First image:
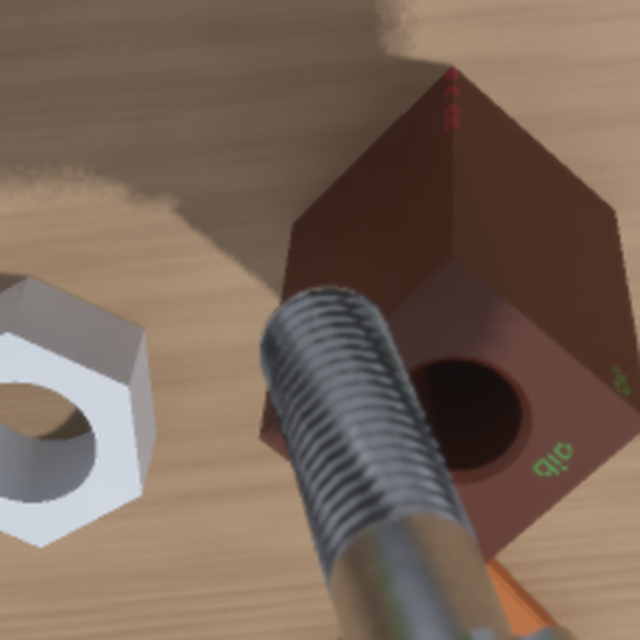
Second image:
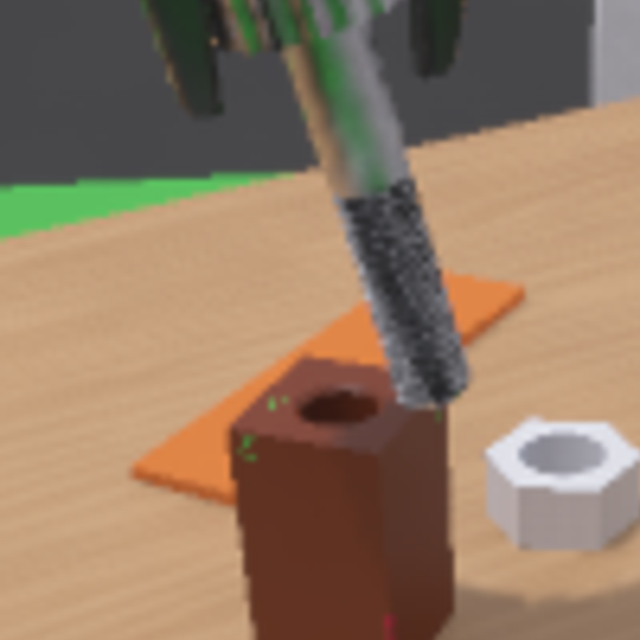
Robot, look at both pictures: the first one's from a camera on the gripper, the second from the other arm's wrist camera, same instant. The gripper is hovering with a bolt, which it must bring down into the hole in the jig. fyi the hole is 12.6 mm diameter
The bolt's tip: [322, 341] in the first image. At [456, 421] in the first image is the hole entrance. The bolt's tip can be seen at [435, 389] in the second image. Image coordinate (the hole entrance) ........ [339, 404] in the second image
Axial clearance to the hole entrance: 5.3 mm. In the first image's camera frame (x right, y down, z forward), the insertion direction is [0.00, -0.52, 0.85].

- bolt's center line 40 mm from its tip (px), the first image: [420, 617]
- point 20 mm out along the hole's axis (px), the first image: [456, 545]
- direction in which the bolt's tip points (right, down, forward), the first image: [-0.23, -0.52, 0.82]
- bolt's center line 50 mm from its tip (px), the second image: [337, 73]
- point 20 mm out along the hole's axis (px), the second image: [329, 285]
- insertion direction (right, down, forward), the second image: [0.06, 0.81, 0.58]
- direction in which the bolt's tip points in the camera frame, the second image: [0.28, 0.74, 0.61]
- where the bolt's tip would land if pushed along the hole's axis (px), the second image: [437, 420]
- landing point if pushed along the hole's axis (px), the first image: [326, 312]

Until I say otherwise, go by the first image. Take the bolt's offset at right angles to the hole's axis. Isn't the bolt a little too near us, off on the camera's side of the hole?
Yes

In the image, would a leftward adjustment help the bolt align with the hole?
No

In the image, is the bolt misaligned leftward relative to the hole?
Yes

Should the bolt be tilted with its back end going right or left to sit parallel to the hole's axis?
left
